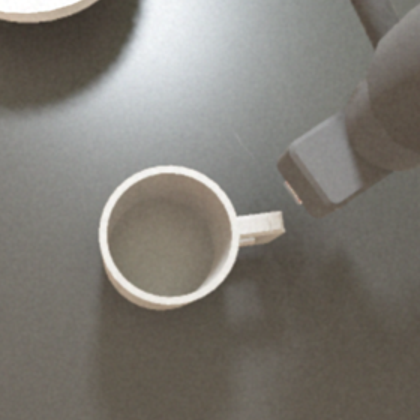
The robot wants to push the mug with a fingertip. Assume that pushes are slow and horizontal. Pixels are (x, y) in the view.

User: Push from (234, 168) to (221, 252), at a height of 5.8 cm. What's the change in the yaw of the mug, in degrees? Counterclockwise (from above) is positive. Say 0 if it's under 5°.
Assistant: -30
